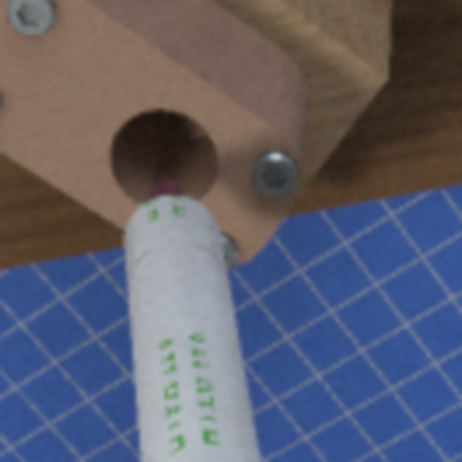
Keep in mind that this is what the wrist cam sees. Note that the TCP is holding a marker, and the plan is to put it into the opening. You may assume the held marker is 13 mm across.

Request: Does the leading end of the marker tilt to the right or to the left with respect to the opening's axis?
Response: Left

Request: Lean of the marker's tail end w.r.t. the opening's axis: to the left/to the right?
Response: Right

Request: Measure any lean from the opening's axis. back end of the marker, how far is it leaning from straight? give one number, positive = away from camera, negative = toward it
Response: -5°

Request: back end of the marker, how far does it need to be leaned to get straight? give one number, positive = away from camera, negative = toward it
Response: +5°

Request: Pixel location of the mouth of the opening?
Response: [164, 161]

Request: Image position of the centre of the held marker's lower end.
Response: [164, 178]

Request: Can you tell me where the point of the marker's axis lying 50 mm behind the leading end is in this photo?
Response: [185, 339]

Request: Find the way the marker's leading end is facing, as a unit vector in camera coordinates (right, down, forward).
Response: [-0.12, -0.59, 0.80]

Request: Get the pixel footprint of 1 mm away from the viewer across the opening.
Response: 6.2

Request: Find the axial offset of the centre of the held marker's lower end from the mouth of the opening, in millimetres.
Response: 7.8 mm

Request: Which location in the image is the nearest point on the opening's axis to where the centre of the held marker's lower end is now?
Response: [158, 184]

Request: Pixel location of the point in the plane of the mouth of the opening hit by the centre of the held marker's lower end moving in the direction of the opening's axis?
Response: [170, 155]

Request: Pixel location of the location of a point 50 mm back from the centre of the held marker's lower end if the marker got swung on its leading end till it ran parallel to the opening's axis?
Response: [119, 357]
